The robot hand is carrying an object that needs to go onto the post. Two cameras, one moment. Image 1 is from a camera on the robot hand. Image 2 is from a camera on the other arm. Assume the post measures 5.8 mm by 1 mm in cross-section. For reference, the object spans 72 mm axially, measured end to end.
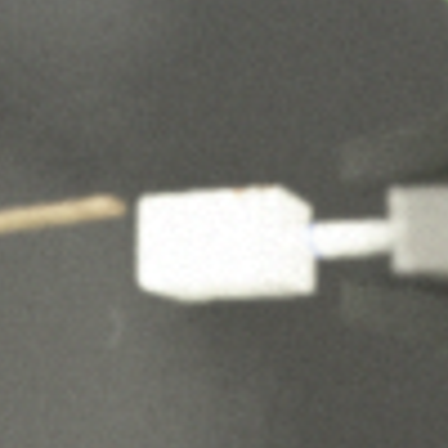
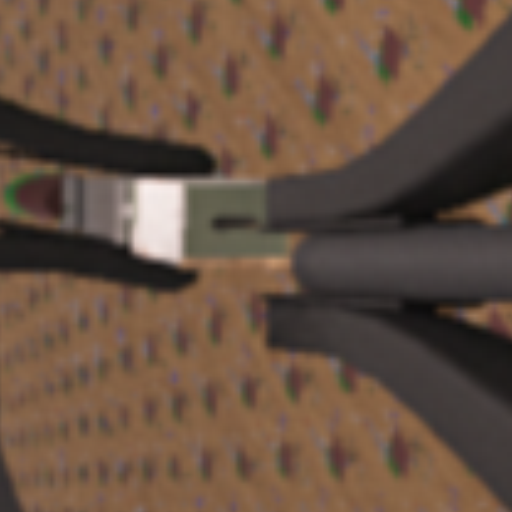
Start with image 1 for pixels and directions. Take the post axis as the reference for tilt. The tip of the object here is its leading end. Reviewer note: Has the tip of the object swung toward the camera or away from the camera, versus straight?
The tip has swung 6° away from the camera.

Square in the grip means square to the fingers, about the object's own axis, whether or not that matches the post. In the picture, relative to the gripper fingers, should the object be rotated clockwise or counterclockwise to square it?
It should be rotated counterclockwise.

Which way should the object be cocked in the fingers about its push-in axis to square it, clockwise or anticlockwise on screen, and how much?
anticlockwise, 8°

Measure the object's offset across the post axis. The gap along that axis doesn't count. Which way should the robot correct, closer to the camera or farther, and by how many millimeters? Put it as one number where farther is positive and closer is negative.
-4.5 mm

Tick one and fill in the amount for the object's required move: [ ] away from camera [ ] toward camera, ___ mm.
Toward camera, 4.5 mm

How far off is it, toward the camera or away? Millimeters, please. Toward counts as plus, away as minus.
-4.5 mm

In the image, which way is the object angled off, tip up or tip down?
Tip up

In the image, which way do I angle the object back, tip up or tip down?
Tip down

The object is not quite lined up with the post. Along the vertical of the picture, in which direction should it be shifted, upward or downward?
Upward

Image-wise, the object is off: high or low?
Low

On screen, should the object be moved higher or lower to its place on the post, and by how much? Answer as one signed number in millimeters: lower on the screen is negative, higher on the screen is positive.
+5.5 mm
